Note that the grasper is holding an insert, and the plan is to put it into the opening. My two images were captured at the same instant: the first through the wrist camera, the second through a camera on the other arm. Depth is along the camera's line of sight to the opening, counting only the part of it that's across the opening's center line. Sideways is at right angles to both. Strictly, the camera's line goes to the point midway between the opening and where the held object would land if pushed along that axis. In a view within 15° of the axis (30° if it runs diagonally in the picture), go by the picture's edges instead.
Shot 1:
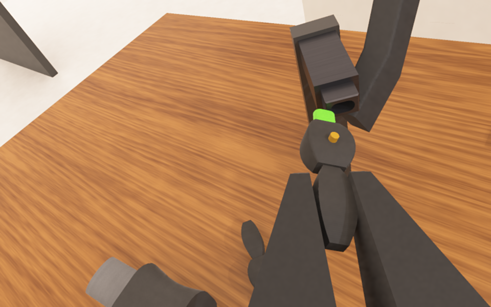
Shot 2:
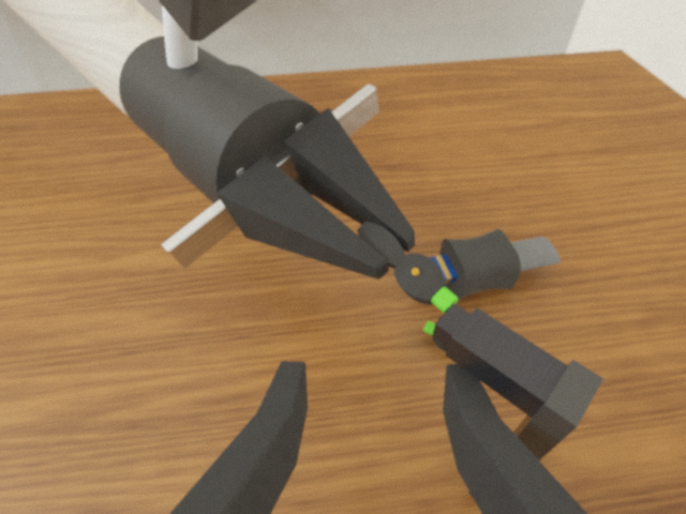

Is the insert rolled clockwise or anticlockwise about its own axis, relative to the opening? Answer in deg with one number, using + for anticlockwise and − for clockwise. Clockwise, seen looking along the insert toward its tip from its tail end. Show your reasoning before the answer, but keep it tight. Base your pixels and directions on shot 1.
Across its tip, its midline runs from (313, 112) to (333, 116)
Matched to the opening, that would run from (312, 115) to (334, 112)
So it's rolled about 26° clockwise
Answer: -26
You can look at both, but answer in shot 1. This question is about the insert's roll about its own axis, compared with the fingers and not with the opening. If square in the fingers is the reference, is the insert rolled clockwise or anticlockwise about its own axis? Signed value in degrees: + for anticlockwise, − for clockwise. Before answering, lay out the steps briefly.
Across its tip, its midline runs from (313, 112) to (333, 116)
Square in the fingers, that would run from (312, 113) to (334, 114)
So it's rolled about 14° clockwise
Answer: -14
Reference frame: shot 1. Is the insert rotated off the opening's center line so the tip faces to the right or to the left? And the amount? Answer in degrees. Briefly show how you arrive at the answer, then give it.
Tip at (323, 114)
30 mm back along its center line: (330, 187)
If it were straight, that would be at (348, 186)
The difference has a component of 17.1 px to the left
At about 3.77 px/mm, that's 17.1 / 3.77 = 4.5 mm
Its tail end leans asin(4.5 / 30) = 9° that way, so its tip points to the right
Answer: right, 9°
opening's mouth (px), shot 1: (342, 107)
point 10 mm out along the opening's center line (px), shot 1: (351, 127)
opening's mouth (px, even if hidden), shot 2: (442, 319)
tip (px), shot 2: (451, 305)
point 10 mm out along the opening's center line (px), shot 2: (418, 302)
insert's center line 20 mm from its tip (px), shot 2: (410, 270)
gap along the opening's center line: 0.8 mm
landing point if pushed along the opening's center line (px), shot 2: (453, 307)
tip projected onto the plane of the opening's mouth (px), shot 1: (323, 112)
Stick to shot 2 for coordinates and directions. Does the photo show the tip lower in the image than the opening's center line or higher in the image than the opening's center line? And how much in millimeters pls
higher, 5.4 mm
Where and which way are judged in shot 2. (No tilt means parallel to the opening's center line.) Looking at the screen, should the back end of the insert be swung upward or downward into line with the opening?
downward
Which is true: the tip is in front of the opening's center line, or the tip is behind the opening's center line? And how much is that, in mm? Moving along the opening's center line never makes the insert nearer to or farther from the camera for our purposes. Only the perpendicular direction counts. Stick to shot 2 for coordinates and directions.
behind, 3.7 mm
